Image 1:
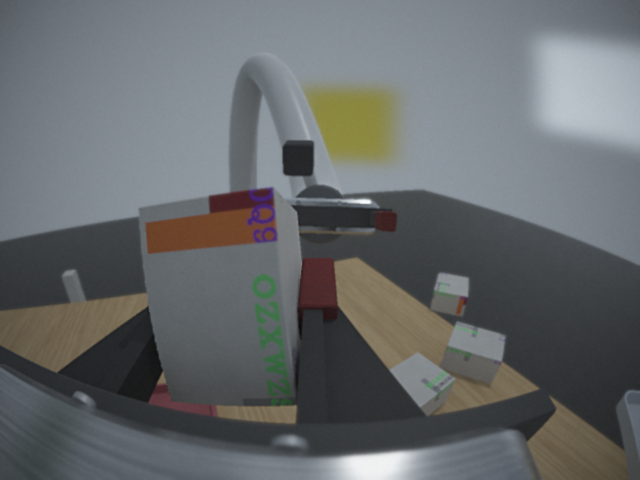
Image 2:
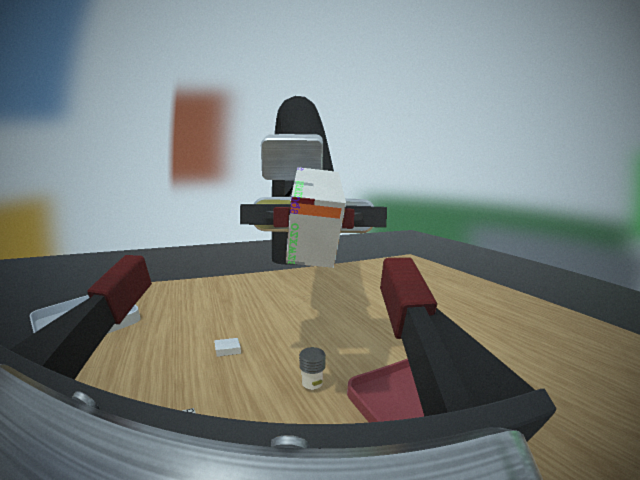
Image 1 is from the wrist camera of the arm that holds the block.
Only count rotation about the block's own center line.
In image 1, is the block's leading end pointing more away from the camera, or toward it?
away
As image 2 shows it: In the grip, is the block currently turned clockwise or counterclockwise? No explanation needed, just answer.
clockwise
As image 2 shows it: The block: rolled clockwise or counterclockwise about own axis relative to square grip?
clockwise
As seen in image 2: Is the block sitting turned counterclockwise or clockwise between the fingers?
clockwise
